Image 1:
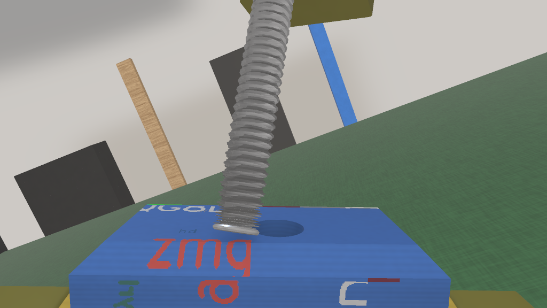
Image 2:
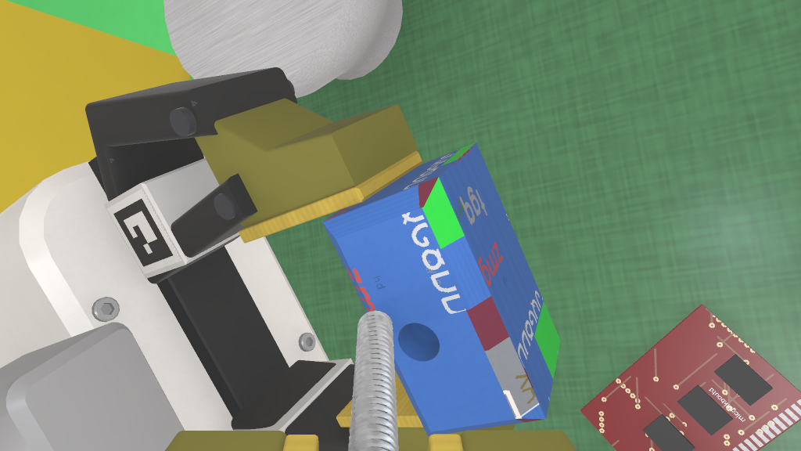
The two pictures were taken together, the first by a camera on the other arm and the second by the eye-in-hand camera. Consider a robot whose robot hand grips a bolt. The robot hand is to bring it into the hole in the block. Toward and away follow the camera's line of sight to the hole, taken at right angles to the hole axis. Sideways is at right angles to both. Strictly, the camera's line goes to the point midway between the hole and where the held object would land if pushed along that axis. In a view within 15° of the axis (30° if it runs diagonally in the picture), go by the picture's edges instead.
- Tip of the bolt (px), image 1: [235, 232]
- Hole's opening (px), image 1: [277, 227]
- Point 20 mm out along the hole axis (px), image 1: [281, 49]
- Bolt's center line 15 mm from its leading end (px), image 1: [257, 96]
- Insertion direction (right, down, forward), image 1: [-0.02, 0.99, 0.13]
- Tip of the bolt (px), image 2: [375, 325]
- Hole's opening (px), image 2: [418, 342]
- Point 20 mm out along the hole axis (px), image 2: [359, 440]
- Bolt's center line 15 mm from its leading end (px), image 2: [374, 390]
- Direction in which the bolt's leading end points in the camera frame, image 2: [-0.03, -0.32, 0.95]
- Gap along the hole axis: 1.0 mm
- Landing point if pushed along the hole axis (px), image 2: [378, 321]
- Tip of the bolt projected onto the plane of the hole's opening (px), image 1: [235, 241]
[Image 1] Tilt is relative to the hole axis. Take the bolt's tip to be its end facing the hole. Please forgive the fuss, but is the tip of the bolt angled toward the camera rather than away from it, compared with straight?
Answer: Yes
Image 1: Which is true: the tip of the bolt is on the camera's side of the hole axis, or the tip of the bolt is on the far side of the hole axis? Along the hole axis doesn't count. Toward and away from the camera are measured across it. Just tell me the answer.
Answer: Camera's side
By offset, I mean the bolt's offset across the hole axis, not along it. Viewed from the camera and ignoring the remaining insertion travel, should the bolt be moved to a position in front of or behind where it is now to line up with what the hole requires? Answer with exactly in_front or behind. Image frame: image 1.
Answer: behind
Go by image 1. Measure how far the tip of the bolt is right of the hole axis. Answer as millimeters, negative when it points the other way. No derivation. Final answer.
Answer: -4.6
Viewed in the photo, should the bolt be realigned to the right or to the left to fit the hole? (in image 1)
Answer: Right
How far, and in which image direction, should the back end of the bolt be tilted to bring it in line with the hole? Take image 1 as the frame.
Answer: 8° to the left
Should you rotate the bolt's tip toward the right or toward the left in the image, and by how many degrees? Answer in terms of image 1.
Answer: Toward the right, 8°
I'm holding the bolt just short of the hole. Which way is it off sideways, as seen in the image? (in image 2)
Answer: Left.
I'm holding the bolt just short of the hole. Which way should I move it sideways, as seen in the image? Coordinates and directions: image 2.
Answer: Right.
